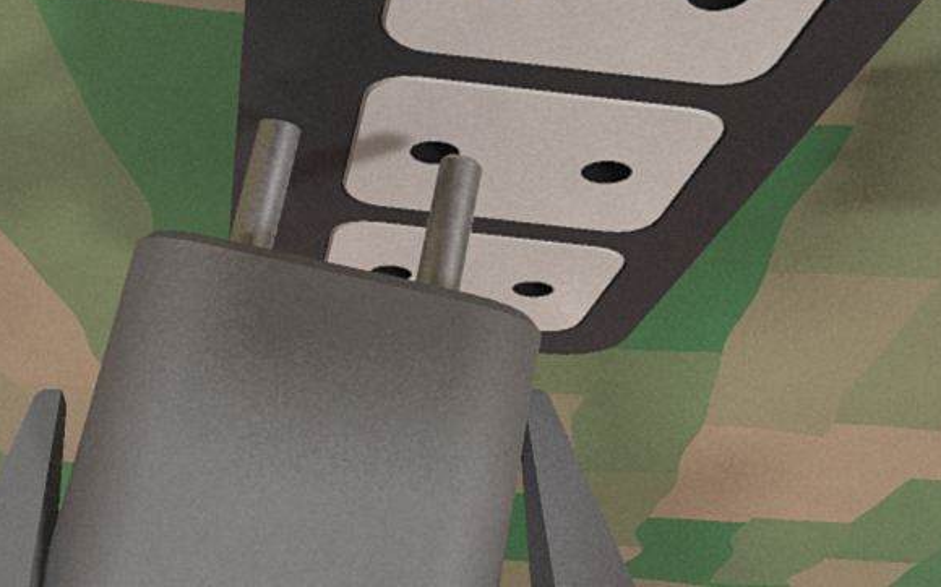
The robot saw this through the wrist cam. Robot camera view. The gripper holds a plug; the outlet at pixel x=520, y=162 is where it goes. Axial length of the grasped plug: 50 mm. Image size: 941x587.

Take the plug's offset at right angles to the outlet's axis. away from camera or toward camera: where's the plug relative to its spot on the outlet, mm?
toward camera, 10.3 mm

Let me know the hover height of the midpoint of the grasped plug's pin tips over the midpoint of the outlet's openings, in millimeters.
3.7

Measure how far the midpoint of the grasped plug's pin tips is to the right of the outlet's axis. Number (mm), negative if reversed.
-15.8

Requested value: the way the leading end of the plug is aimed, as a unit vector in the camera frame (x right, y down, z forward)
[0.23, -0.91, 0.33]

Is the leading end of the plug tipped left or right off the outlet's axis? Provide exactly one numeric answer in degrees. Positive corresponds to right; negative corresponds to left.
9

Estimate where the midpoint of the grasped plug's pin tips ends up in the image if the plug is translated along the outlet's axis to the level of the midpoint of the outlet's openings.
(373, 110)

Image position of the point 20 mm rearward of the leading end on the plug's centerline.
(328, 330)

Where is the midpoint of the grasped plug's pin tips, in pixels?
(370, 141)

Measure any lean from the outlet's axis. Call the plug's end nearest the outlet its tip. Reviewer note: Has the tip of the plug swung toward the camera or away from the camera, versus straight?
The tip has swung 10° toward the camera.

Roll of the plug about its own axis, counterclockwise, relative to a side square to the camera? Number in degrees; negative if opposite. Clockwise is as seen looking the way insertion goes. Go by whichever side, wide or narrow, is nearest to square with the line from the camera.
3

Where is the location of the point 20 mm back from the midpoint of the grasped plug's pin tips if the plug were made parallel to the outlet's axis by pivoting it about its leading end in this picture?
(358, 325)

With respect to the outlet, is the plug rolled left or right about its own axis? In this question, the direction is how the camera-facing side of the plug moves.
left

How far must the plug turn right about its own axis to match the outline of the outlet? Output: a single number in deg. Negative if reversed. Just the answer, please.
4

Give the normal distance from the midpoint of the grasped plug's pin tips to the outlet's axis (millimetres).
18.9
